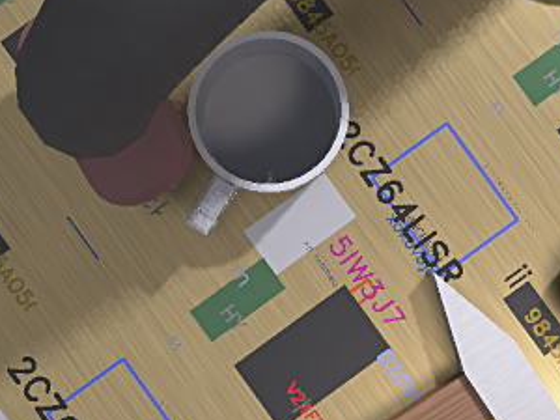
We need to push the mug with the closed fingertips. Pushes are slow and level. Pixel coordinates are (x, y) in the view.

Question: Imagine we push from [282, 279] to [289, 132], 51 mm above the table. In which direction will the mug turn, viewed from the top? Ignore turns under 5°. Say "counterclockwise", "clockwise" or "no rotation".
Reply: counterclockwise
